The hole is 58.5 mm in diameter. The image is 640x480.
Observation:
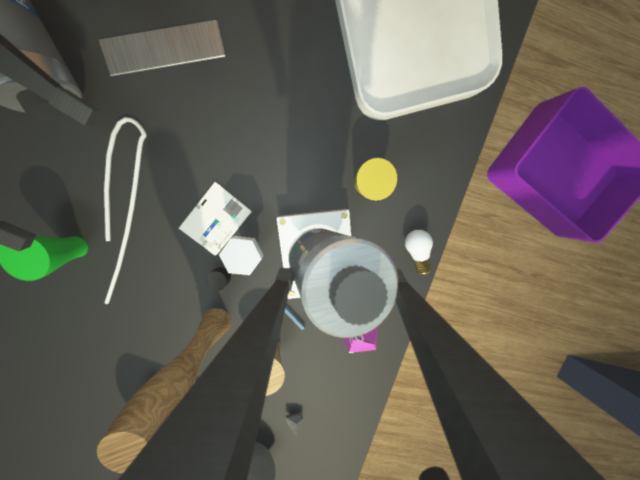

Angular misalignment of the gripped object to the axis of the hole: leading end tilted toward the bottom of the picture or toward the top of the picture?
down

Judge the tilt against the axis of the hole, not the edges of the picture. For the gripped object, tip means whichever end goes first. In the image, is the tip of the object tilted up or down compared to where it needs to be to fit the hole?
down

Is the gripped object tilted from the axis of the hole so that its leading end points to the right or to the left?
left

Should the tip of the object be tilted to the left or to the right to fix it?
The tip should be tilted to the right.

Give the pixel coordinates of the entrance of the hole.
(318, 250)

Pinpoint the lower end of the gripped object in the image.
(317, 256)

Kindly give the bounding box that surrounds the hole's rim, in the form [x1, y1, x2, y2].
[291, 224, 344, 276]

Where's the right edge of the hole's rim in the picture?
(344, 250)

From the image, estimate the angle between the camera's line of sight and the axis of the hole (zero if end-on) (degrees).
14°

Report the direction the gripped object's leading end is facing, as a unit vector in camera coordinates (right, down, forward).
[-0.21, -0.12, 0.97]

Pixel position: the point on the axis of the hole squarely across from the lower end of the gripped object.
(320, 257)

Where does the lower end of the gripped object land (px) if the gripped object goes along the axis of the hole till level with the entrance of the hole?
(315, 249)

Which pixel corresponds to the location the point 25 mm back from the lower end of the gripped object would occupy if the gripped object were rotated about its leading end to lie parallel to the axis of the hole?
(318, 264)
